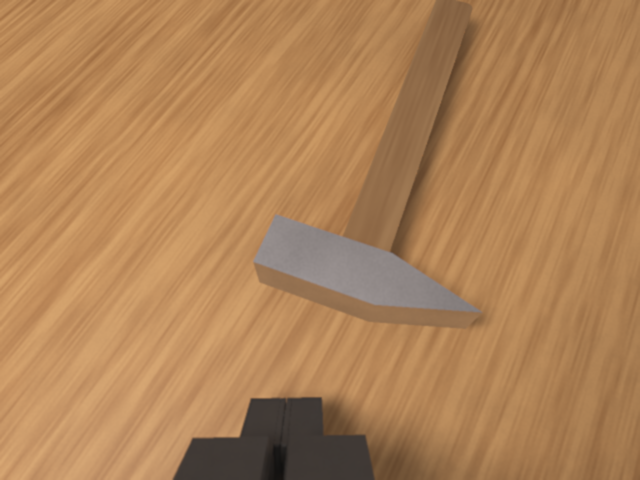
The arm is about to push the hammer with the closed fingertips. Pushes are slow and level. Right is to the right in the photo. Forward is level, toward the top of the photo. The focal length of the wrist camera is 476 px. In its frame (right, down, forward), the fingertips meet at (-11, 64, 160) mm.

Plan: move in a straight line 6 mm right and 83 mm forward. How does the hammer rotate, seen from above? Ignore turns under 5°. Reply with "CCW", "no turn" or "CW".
CW

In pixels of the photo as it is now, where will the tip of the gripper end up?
(308, 215)

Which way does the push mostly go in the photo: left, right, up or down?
up

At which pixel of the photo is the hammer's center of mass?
(355, 256)

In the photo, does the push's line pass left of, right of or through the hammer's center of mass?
Left of it

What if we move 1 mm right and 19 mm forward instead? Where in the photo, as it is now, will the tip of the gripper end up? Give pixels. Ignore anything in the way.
(292, 371)
